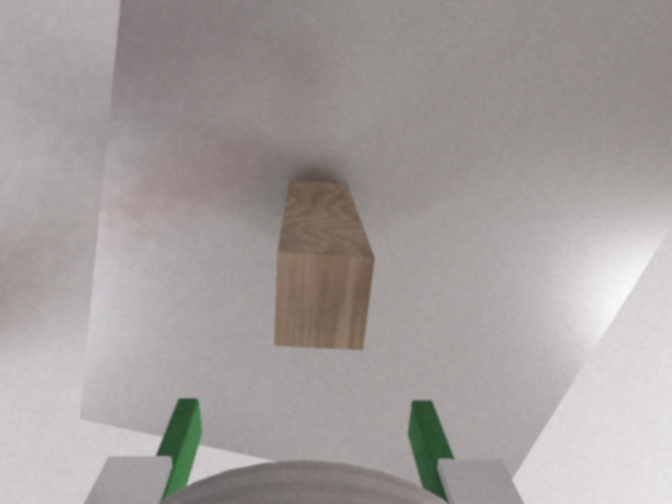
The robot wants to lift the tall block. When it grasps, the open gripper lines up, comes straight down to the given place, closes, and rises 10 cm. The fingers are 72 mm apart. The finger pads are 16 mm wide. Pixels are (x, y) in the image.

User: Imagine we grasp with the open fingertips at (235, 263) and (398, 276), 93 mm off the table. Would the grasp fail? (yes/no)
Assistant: no
